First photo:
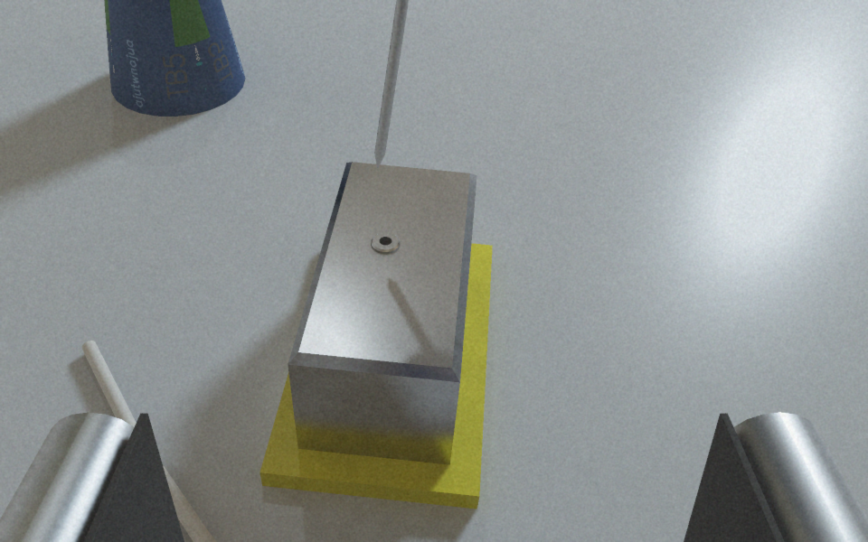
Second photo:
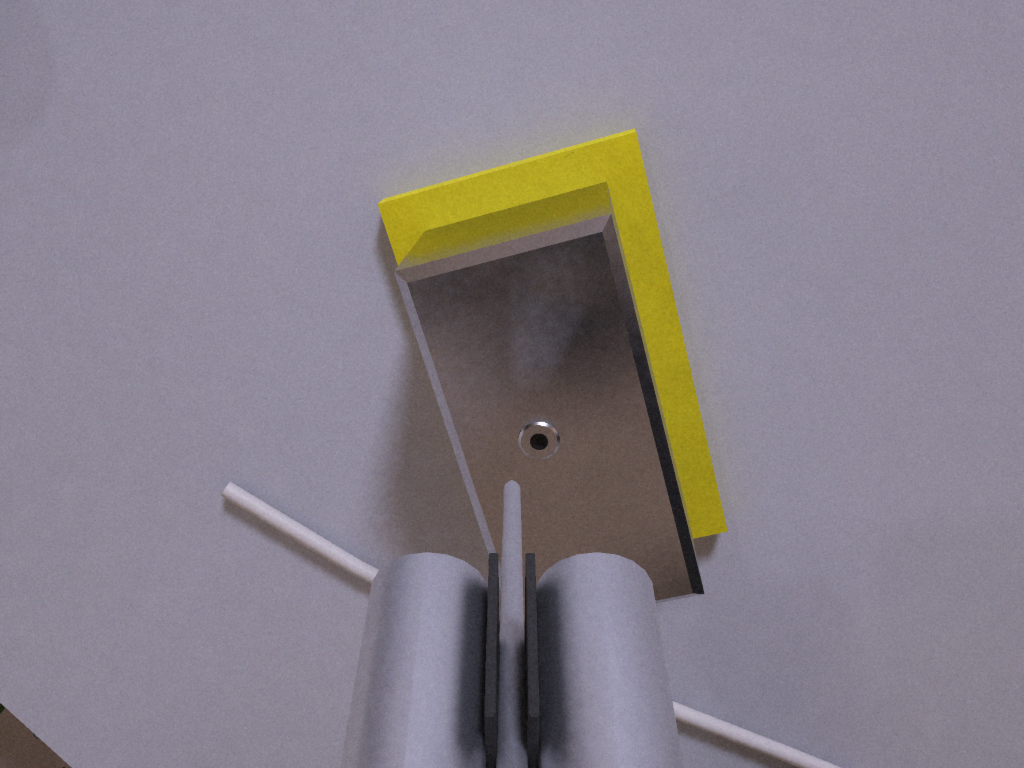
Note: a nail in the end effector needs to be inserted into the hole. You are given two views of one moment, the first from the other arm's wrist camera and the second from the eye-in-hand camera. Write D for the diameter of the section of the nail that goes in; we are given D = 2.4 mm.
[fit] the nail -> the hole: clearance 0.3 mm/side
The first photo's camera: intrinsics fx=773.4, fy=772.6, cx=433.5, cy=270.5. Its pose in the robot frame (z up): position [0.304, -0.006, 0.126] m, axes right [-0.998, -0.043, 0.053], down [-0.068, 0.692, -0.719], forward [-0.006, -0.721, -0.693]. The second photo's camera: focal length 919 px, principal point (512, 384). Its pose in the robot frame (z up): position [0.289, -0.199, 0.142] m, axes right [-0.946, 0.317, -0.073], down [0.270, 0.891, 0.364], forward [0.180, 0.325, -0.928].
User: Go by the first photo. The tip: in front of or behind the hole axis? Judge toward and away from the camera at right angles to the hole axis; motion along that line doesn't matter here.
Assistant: behind
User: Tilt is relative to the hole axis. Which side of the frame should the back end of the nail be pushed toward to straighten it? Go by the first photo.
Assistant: Left
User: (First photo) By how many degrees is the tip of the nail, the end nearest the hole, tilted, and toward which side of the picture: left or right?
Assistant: 7.2° to the left
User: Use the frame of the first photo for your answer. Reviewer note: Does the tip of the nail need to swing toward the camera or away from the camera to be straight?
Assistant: The tip needs to swing 6.1° away from the camera.
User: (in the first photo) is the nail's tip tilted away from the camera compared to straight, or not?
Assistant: no
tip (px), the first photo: (377, 167)
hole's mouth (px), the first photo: (385, 240)
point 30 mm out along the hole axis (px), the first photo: (386, 132)
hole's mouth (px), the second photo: (539, 441)
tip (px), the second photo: (512, 481)
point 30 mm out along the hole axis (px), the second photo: (528, 536)
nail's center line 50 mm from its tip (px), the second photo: (512, 660)
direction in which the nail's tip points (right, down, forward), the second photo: [0.00, -0.22, 0.97]
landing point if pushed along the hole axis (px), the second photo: (520, 428)
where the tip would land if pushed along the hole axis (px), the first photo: (377, 231)
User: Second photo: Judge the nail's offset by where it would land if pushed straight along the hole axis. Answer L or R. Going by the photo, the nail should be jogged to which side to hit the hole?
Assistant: R
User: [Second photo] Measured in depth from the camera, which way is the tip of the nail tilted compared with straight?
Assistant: Away from the camera
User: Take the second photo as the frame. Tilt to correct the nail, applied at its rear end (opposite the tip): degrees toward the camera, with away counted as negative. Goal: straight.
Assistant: -8.9°
